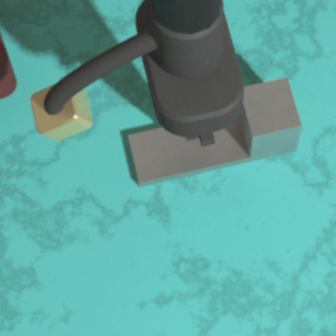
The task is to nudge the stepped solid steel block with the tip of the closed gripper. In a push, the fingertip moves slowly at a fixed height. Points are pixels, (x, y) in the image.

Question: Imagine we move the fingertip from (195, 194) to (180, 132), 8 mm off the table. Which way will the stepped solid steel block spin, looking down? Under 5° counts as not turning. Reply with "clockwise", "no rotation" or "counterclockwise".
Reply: clockwise
